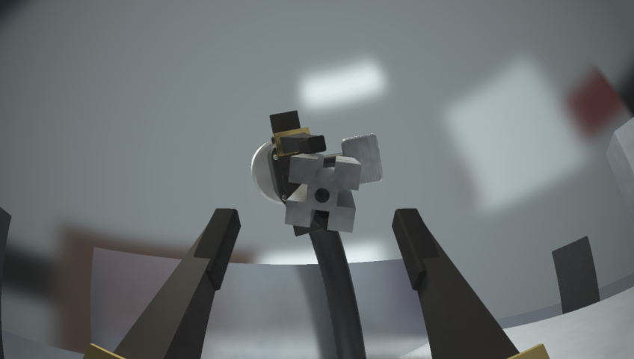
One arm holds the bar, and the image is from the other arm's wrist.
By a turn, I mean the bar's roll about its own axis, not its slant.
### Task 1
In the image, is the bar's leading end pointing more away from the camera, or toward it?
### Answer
toward
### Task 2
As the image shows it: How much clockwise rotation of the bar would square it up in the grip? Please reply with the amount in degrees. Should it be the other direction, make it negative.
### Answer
-17
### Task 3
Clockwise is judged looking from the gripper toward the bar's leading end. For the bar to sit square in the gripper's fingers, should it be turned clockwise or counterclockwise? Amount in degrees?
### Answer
clockwise, 17°
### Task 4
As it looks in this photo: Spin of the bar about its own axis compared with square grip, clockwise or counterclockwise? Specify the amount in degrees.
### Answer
clockwise, 17°
